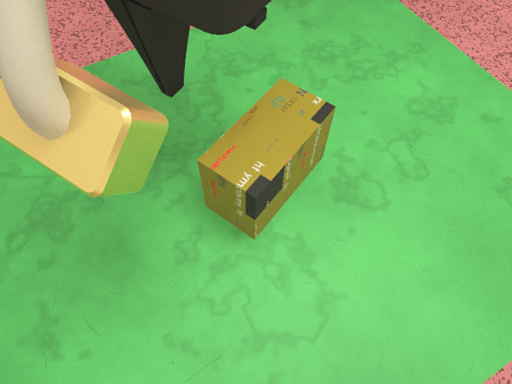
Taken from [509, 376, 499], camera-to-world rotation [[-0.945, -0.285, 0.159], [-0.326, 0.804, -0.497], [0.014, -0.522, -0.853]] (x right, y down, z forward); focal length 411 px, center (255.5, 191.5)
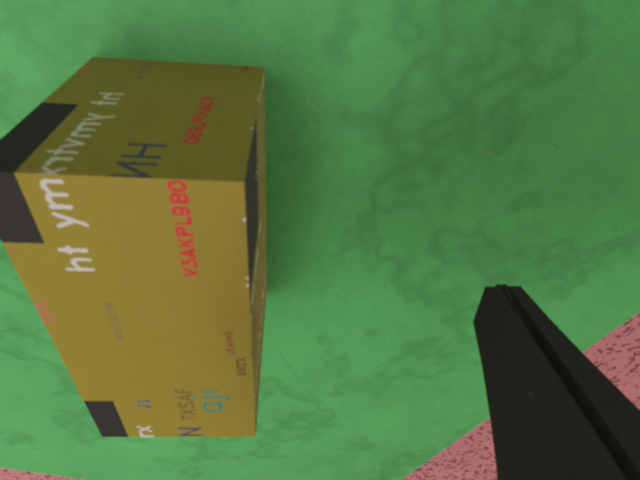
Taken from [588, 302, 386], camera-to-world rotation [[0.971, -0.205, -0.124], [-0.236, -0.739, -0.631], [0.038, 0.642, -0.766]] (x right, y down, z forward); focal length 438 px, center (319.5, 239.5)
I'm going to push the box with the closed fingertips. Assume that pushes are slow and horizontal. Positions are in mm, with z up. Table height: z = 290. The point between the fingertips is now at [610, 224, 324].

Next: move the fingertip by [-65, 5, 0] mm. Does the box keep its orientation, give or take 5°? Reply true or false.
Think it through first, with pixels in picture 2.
The push goes from [494, 301] to [200, 339].
In picture 2, it goes mostly left.
The center of mass is at [179, 259]. Projected to the push's height, it's at [168, 297].
The push's line passes below the center of mass.
Pushing left, below the center of mass, turns it clockwise.
Answer: false

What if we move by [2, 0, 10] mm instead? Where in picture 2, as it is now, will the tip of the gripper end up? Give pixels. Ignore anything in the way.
[518, 335]

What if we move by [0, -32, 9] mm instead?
[504, 412]

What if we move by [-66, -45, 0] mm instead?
[264, 440]

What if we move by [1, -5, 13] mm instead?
[520, 364]

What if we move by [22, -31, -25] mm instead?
[540, 291]

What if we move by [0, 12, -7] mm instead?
[483, 241]
